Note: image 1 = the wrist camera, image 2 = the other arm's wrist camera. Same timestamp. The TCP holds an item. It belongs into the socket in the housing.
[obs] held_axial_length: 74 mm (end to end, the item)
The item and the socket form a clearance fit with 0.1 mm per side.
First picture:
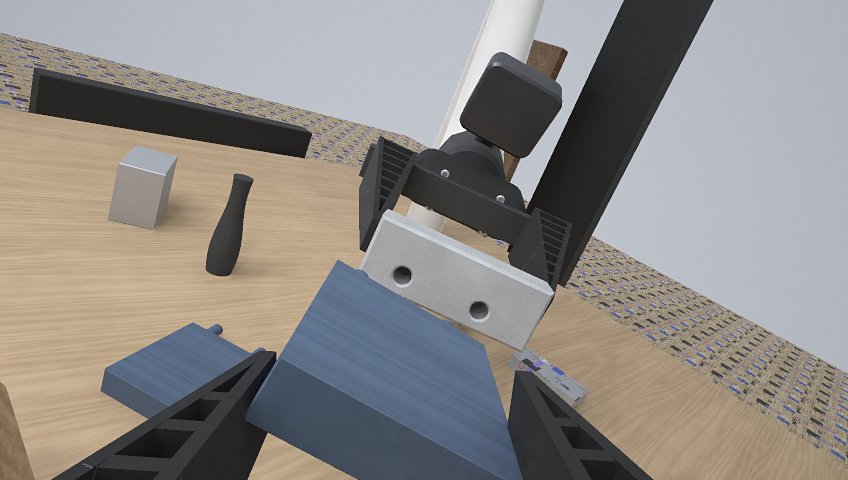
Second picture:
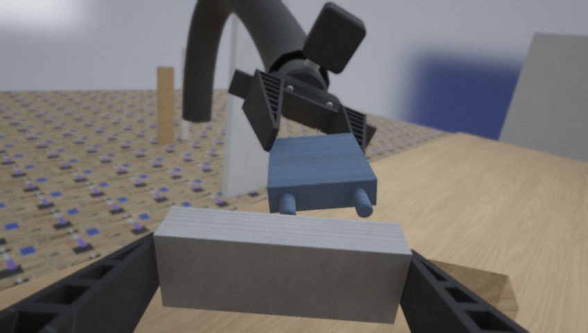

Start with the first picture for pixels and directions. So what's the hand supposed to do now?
Tilt the item's tail end 4 deg to the left, pivoting on its tip. Turn it 7 deg anticlockwise, as seen from its tail end. Move the item 12.5 mm to the right and 3.3 mm further from the camera. Then guide it straight in.
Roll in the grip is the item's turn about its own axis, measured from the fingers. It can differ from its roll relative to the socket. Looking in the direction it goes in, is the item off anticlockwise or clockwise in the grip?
clockwise
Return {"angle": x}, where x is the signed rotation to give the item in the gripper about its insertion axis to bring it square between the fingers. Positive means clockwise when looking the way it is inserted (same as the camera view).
{"angle": -27}
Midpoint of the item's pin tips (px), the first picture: x=401, y=304
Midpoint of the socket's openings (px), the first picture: x=440, y=293
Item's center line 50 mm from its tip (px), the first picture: x=394, y=384
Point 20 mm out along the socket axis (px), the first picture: x=439, y=312
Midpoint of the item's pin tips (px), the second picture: x=326, y=214
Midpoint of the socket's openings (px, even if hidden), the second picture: x=292, y=259
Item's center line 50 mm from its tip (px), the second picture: x=315, y=163
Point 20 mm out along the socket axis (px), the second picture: x=294, y=224
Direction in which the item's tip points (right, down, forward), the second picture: [0.04, 0.43, -0.90]
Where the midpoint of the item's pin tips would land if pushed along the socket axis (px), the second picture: x=331, y=262
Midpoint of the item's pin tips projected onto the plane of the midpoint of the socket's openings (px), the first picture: x=409, y=279
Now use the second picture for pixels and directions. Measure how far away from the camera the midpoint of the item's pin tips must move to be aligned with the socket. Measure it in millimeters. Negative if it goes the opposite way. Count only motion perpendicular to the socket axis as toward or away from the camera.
-1.3
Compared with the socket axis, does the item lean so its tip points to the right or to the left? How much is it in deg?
Right, 4 deg
